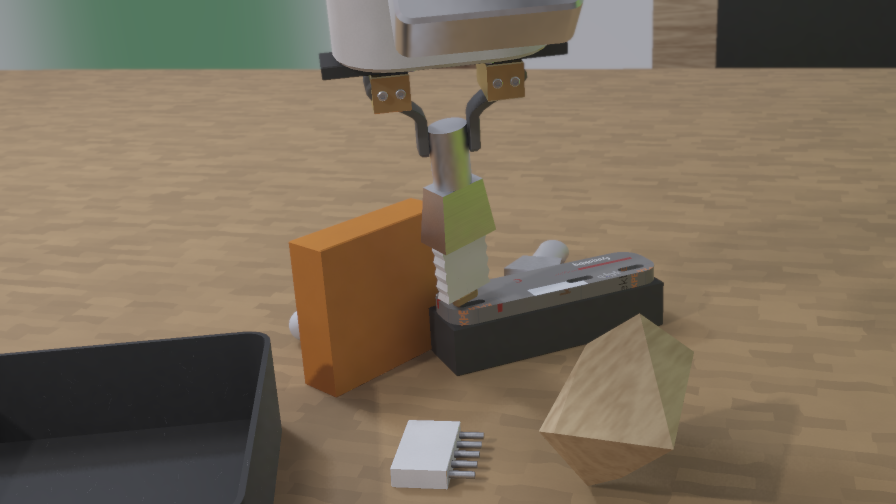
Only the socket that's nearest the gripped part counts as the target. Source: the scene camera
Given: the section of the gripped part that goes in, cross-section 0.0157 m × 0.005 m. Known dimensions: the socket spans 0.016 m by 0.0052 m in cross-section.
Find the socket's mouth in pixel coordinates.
(470, 303)
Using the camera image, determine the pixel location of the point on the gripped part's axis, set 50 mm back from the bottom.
(456, 214)
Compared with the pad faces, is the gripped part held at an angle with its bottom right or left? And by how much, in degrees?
Right, 3 degrees
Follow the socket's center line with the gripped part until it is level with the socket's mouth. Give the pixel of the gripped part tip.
(465, 304)
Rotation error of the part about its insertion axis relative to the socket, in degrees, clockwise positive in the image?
-16
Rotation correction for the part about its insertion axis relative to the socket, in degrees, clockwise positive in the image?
+16
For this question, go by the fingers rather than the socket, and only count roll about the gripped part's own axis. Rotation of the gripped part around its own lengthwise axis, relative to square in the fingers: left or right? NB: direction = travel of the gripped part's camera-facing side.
Right
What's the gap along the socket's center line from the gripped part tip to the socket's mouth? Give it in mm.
2.4 mm
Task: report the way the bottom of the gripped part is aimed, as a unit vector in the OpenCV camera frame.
[0.10, 0.86, 0.51]
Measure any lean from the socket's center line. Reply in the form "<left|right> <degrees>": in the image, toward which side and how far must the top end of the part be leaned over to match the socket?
right 2
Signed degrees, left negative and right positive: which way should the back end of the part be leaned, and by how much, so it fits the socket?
+2°
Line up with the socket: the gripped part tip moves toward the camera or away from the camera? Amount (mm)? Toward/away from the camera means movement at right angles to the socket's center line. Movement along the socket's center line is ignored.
Away, 0.3 mm
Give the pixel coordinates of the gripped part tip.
(465, 299)
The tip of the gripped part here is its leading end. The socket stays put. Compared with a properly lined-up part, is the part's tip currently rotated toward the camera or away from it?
The tip is rotated 10° away from the camera.
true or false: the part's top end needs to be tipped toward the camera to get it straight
false
